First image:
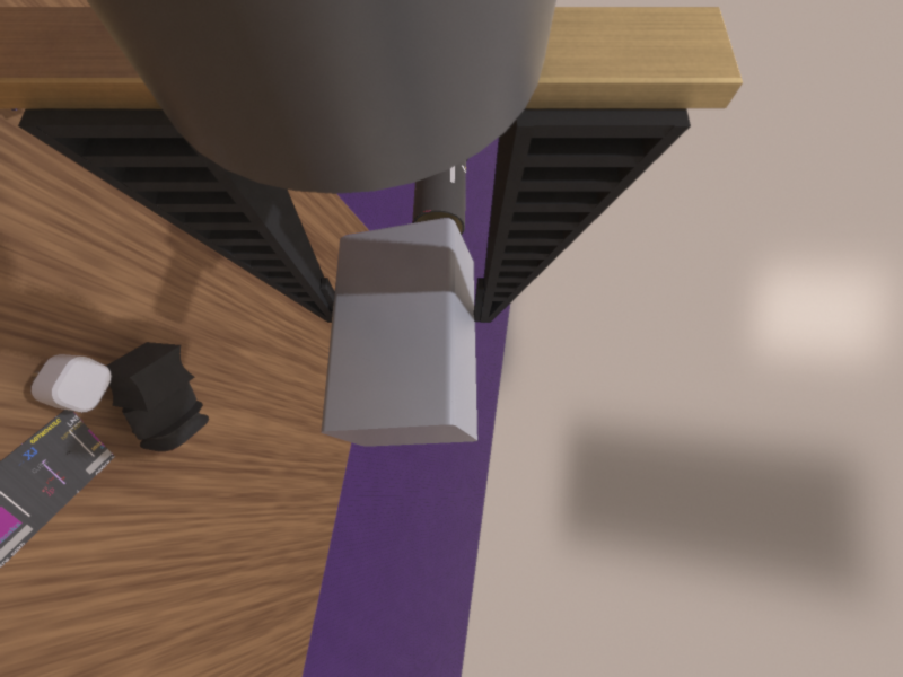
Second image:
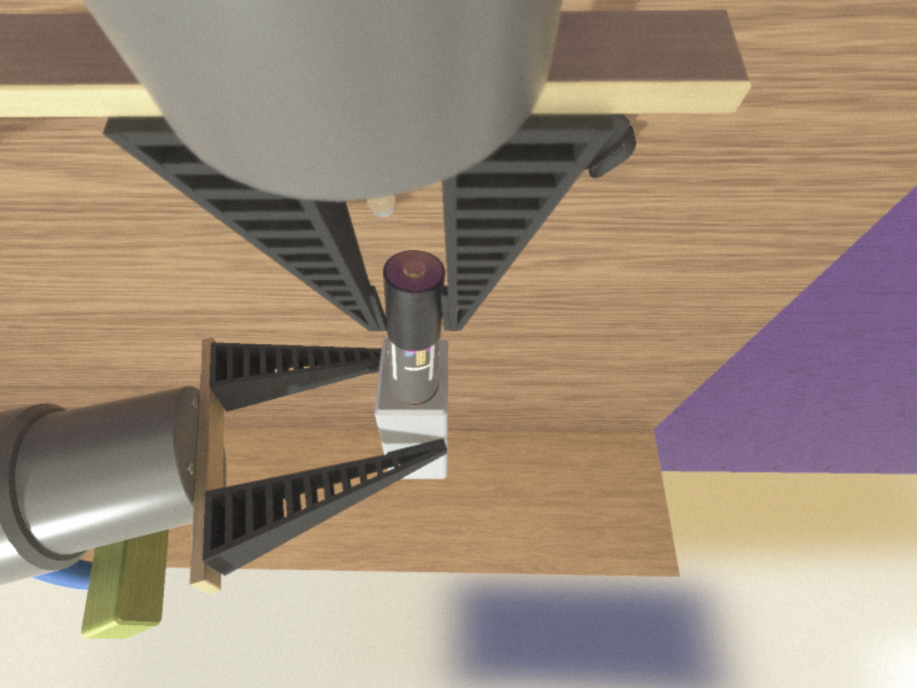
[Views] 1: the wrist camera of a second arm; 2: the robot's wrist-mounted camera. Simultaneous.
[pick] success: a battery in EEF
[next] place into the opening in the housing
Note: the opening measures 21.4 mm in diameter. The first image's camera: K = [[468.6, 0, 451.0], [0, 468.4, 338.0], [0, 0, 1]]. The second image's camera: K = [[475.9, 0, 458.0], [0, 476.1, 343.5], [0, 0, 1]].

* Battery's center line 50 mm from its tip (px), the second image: (414, 310)

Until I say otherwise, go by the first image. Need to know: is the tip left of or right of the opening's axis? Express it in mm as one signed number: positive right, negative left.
4.1

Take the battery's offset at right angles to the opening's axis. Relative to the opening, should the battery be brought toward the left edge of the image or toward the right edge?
It should be brought toward the left edge.
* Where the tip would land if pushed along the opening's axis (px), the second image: (414, 393)

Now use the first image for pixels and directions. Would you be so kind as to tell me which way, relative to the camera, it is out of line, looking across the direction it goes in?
Toward the camera

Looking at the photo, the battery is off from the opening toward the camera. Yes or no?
Yes

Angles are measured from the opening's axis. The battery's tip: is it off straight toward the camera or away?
Toward, by 3°.
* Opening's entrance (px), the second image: (415, 384)
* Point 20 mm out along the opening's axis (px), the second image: (413, 359)
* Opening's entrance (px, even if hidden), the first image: (427, 247)
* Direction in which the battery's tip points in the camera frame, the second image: [-0.08, 0.61, 0.79]
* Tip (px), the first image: (438, 227)
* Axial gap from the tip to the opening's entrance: 7.7 mm
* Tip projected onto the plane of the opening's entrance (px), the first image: (438, 244)
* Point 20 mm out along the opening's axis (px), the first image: (428, 204)
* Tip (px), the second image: (413, 383)
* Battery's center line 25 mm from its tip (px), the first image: (440, 178)
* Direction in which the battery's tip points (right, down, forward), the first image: [-0.02, 0.91, -0.41]
